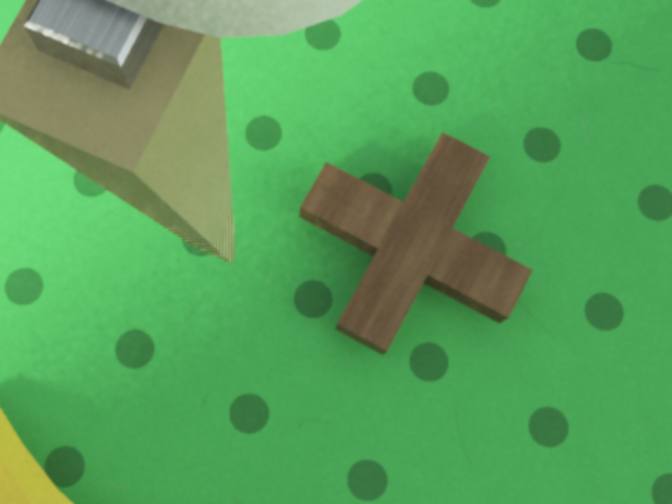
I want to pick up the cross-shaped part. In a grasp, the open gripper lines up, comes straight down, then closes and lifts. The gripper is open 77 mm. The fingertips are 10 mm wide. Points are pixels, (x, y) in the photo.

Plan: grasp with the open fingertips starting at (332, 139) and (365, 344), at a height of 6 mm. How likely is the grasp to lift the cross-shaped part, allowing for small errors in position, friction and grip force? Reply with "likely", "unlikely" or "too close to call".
too close to call
